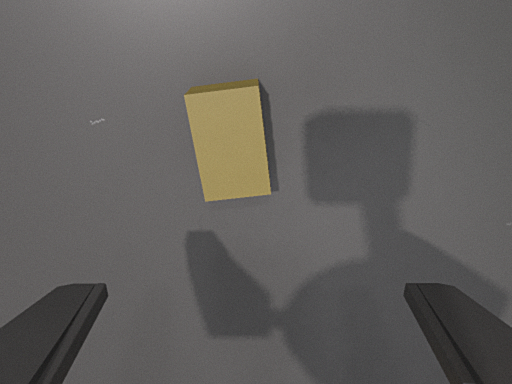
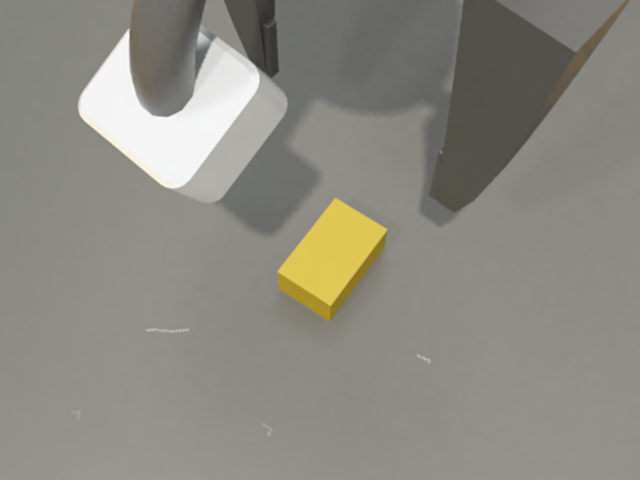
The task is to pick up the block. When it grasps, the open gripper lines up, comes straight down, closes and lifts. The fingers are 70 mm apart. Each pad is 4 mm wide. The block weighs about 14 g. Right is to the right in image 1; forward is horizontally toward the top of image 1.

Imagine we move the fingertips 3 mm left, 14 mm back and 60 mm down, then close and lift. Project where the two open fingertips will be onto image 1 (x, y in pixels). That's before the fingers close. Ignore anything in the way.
[159, 217] and [335, 217]

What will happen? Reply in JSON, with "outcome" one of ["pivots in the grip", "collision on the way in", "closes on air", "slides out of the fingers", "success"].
{"outcome": "closes on air"}

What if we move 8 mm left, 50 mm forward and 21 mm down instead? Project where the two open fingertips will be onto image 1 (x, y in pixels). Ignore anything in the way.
[69, 54] and [373, 54]

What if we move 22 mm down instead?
[134, 239] and [376, 239]
